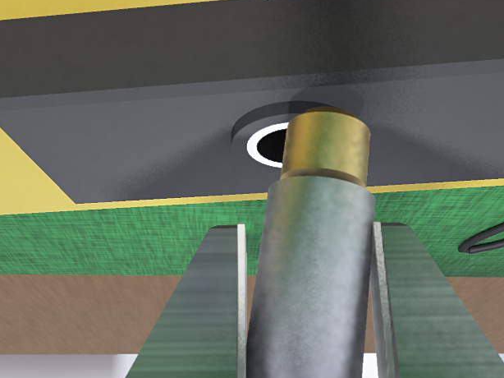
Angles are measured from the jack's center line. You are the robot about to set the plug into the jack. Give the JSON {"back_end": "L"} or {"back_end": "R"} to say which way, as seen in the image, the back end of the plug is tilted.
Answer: {"back_end": "L"}
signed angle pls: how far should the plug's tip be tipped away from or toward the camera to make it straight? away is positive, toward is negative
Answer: +4°
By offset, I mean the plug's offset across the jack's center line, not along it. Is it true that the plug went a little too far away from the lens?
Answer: No
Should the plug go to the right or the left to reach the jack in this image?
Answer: The left
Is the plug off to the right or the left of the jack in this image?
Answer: The right
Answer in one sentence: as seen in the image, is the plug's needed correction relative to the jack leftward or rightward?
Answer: Its needed correction is leftward.
